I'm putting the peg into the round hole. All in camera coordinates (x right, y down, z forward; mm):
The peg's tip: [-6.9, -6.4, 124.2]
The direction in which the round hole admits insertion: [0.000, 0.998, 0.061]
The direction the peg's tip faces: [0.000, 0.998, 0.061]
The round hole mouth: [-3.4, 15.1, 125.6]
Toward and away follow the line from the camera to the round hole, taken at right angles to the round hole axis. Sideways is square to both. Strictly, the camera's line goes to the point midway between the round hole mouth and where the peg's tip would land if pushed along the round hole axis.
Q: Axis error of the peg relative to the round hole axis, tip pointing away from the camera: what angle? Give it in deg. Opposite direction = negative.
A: 0.0

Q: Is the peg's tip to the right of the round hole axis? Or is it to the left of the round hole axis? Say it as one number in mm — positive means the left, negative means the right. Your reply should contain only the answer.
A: +4

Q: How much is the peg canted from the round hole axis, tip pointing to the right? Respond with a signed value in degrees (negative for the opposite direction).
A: 0.0
